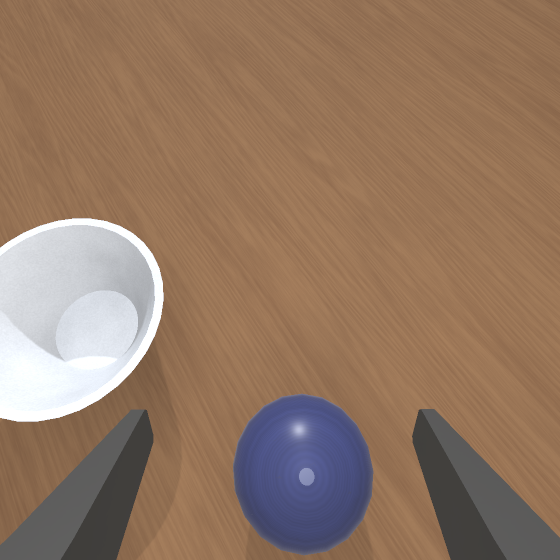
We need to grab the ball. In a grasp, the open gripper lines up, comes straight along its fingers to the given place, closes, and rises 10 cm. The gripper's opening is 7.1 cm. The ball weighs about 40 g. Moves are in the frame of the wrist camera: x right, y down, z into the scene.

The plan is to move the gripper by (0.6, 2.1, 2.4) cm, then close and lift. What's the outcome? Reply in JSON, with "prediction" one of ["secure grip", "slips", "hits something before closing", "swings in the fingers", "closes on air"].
{"prediction": "secure grip"}

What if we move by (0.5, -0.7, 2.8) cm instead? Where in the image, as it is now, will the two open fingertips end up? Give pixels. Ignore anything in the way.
(195, 371) and (398, 370)

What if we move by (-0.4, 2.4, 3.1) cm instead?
(173, 454) and (370, 454)

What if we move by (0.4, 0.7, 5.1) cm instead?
(205, 387) and (375, 387)

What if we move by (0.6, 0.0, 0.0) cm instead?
(174, 423) and (439, 423)

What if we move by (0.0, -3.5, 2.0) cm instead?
(173, 292) and (391, 291)

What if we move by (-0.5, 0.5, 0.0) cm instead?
(133, 440) and (398, 440)

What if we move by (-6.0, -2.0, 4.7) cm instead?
(46, 325) and (220, 325)
